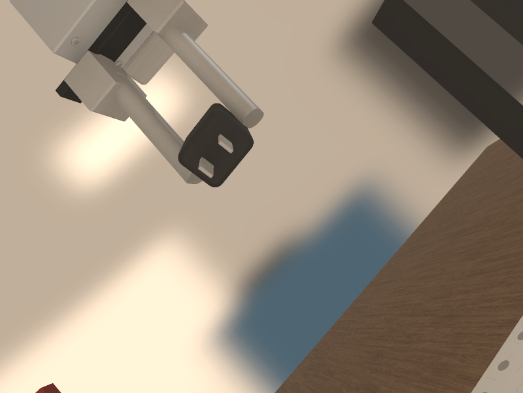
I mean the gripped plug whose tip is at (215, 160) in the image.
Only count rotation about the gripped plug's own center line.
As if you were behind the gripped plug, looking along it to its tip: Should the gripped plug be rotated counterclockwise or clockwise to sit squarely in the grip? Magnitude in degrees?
counterclockwise, 4 degrees

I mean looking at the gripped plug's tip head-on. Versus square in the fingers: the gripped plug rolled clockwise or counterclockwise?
counterclockwise
